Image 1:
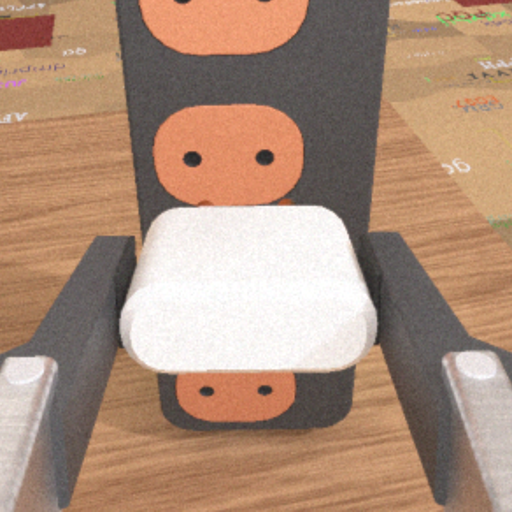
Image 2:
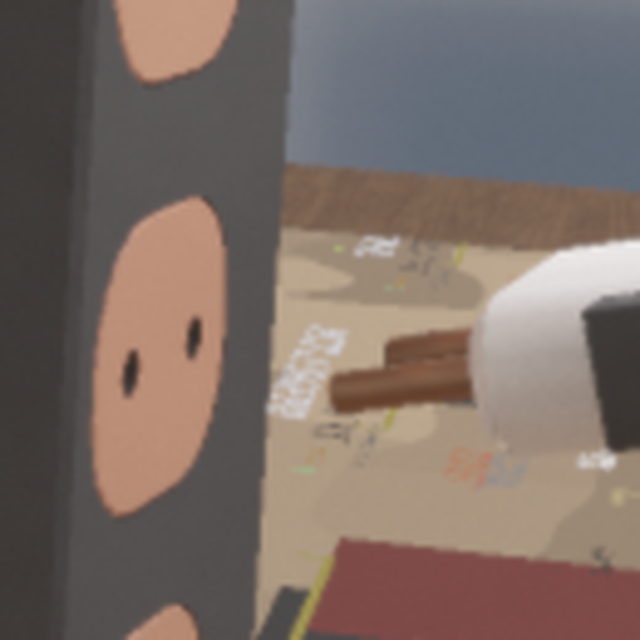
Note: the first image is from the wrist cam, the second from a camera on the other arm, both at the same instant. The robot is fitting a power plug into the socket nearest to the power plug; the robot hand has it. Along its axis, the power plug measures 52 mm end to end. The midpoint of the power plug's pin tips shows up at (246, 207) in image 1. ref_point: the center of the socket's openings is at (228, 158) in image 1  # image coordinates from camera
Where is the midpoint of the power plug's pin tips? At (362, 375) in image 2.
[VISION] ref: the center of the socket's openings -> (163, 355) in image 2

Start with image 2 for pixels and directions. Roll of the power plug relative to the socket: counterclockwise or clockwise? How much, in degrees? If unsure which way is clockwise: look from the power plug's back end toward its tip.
0°
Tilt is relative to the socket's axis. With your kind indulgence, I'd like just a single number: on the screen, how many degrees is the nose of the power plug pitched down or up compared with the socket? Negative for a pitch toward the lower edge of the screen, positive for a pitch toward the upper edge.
-15°
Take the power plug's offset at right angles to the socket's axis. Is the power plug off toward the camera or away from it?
away
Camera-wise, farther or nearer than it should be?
Farther
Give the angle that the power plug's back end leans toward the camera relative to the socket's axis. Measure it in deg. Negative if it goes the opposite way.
4
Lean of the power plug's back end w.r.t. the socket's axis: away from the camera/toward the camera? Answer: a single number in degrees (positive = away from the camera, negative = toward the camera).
-4
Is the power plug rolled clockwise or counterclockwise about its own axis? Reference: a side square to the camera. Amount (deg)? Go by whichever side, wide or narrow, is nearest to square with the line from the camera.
9° counterclockwise
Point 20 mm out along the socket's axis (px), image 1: (228, 205)
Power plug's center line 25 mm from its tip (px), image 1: (246, 256)
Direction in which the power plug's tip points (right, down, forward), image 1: [0.01, -0.22, 0.98]
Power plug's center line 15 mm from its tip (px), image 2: (501, 357)
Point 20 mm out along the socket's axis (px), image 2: (346, 381)
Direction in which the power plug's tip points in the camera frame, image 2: [-0.88, 0.15, 0.45]
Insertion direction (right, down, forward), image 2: [-0.91, -0.11, 0.41]
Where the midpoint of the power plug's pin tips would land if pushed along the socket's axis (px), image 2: (176, 349)
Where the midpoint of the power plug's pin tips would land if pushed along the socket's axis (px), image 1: (244, 158)
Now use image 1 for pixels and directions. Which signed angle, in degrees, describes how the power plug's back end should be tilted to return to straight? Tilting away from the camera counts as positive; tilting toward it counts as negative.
+15°
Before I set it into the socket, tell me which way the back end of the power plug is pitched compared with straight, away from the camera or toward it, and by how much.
Toward the camera by 15°
